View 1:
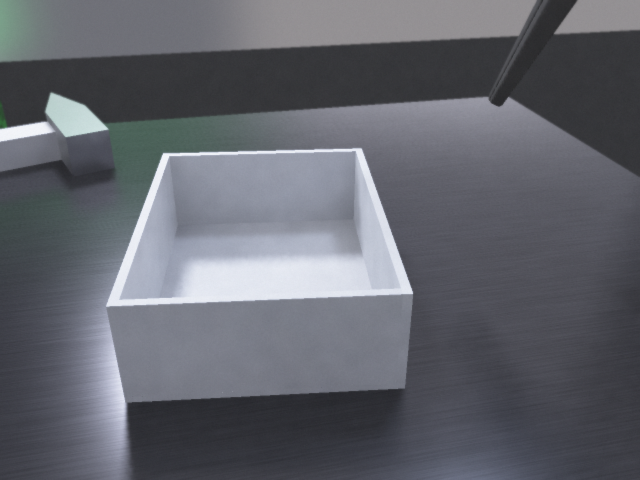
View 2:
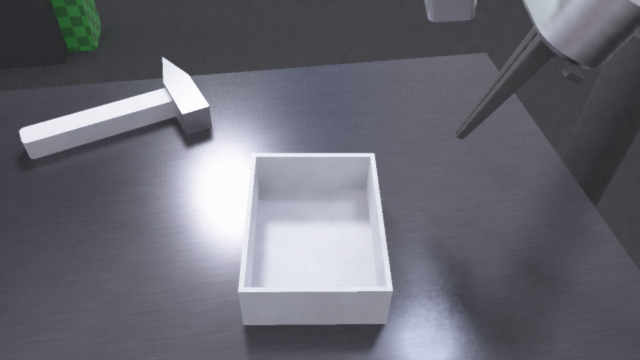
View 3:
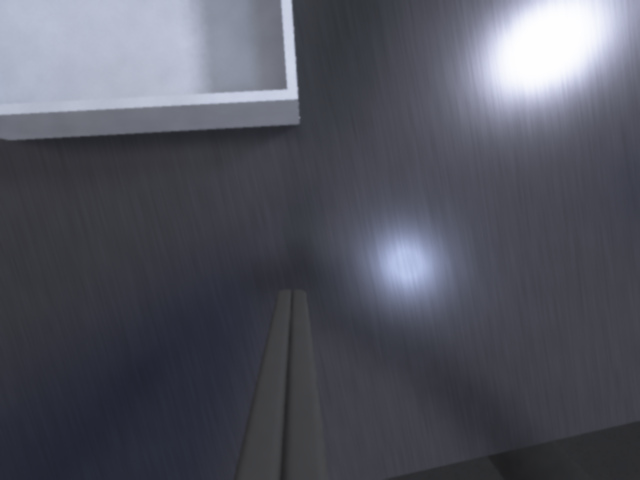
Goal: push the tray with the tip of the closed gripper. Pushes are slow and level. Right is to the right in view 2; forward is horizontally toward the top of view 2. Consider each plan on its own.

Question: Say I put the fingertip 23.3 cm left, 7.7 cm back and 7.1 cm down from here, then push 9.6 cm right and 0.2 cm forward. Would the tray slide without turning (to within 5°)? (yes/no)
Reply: yes

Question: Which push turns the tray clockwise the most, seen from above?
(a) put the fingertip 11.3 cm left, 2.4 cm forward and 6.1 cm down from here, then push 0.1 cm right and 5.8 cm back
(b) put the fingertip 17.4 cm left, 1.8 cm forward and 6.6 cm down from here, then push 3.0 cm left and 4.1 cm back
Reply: (a)

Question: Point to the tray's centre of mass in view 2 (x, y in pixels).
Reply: [313, 237]

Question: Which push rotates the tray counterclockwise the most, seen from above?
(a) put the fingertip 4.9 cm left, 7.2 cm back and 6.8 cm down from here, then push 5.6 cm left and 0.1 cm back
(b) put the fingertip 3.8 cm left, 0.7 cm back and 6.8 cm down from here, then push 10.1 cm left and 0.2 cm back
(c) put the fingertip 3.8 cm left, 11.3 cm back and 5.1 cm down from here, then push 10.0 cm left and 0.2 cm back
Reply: (b)

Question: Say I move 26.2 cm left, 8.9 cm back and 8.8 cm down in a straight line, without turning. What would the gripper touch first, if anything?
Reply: The tray

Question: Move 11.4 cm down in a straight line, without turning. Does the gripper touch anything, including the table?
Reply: Yes

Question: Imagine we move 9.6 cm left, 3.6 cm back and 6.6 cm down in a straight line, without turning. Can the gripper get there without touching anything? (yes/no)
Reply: no
